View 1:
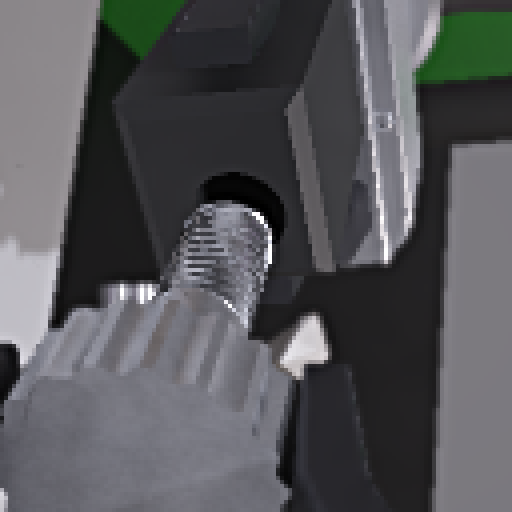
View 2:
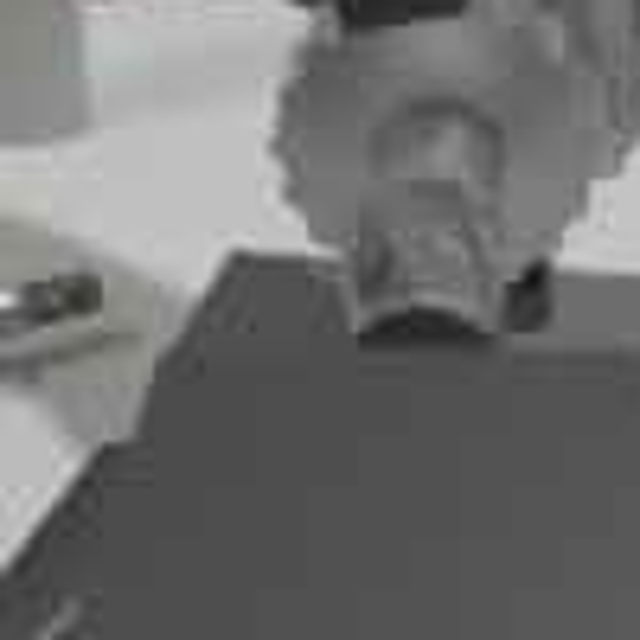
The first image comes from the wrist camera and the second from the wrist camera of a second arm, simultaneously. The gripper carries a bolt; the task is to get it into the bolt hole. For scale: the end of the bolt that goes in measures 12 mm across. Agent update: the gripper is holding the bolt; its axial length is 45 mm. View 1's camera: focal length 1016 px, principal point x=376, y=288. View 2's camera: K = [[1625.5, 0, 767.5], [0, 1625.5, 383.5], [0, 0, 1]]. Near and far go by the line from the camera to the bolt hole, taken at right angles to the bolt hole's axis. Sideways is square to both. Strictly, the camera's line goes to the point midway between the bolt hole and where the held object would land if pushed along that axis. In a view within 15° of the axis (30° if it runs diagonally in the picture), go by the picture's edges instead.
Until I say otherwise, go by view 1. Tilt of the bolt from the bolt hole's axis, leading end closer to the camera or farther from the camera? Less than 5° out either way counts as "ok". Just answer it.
ok
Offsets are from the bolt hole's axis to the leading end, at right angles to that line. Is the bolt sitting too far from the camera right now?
No
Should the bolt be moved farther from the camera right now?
Yes
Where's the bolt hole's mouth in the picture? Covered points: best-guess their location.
x=238, y=215
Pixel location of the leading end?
x=229, y=238
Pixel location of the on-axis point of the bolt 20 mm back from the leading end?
x=195, y=329
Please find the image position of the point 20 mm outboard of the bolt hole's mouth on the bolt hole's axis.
x=208, y=295
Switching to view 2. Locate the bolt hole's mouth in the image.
x=377, y=477
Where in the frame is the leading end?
x=423, y=371
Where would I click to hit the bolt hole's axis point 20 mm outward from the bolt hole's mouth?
x=395, y=319
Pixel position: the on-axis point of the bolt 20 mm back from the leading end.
x=432, y=235
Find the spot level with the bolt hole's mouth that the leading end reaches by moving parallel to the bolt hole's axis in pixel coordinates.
x=415, y=460
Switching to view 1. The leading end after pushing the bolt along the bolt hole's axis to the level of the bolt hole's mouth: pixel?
x=244, y=199
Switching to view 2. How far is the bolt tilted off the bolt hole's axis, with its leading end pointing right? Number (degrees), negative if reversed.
0
